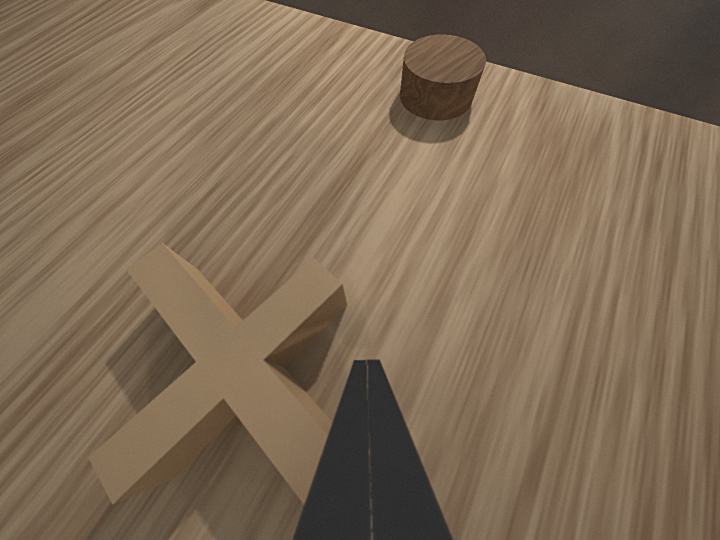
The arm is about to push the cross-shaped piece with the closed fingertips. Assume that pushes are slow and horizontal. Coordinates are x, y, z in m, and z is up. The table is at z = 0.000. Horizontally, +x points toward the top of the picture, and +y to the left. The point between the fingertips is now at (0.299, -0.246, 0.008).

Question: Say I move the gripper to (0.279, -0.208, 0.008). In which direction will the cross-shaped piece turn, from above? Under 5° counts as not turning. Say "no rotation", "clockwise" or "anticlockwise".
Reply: clockwise

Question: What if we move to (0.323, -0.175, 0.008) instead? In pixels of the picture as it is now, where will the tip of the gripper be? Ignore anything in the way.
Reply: (216, 313)

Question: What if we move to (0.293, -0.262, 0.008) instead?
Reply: (404, 381)
